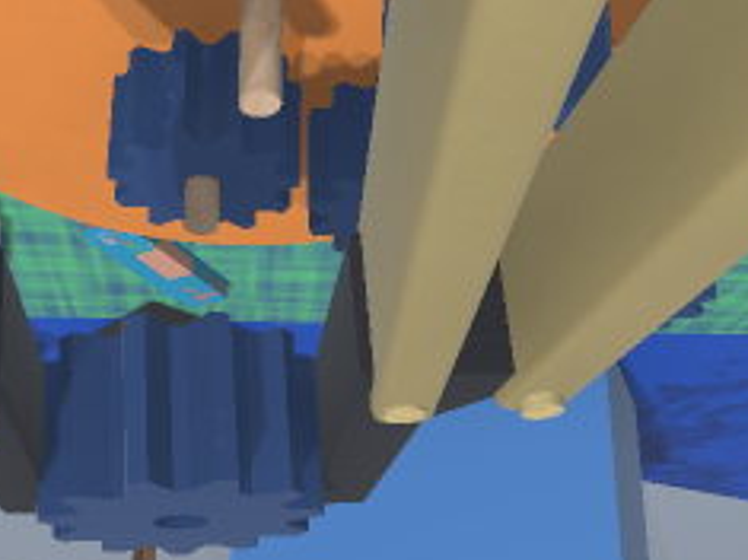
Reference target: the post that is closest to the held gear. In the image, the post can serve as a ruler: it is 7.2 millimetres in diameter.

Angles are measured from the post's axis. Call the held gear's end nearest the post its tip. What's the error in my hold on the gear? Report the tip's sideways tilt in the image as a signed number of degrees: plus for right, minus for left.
-4°
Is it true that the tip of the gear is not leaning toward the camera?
Yes
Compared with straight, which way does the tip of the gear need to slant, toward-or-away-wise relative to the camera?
Toward the camera
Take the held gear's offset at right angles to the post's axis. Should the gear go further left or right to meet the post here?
right
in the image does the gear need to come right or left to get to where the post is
right
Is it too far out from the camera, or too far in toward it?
Too far in toward the camera, 5 mm.
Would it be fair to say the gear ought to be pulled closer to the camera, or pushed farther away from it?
pushed
